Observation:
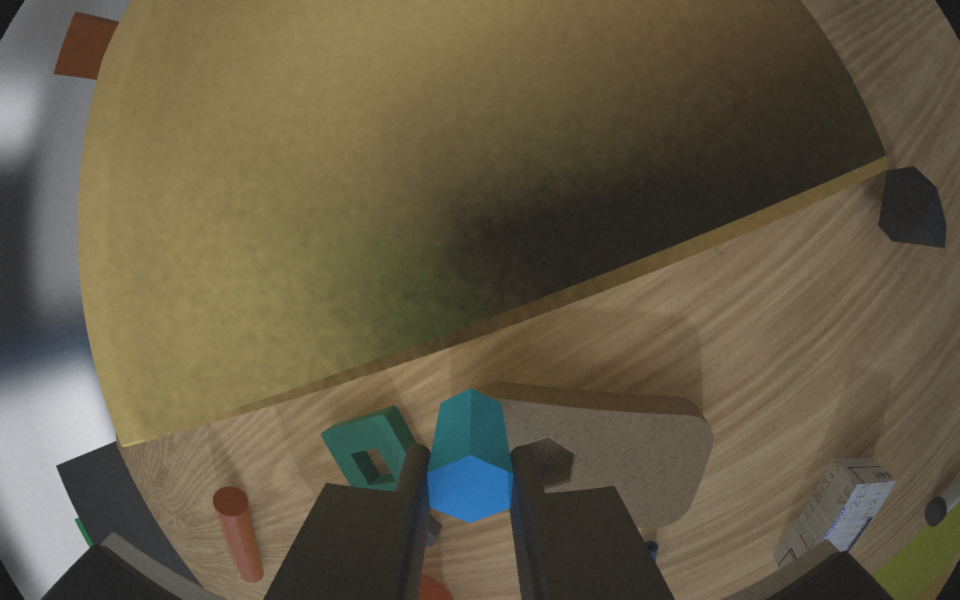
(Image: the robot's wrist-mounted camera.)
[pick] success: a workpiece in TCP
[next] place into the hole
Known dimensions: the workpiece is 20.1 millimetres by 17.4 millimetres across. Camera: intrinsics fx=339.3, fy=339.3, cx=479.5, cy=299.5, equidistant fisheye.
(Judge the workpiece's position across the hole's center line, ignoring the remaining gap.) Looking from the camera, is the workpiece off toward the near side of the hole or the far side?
Near side

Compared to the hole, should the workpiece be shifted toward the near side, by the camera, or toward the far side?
Toward the far side, 11 mm.

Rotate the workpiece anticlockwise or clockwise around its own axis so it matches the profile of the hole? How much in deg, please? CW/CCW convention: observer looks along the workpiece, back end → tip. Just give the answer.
0°

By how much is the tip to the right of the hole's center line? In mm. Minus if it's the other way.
-27

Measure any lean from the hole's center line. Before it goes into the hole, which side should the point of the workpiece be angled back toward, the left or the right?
It should be angled back toward the right.

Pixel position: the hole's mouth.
x=544, y=464

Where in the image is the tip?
x=470, y=418

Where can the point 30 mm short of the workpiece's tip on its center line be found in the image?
x=470, y=485

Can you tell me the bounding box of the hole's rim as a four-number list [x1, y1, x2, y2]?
[516, 439, 573, 487]

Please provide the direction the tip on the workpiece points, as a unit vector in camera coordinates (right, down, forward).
[-0.02, -0.17, 0.98]

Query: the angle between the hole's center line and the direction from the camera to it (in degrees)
36°

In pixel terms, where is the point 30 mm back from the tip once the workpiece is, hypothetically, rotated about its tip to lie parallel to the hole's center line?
x=425, y=477

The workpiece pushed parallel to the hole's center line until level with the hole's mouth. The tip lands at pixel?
x=479, y=406
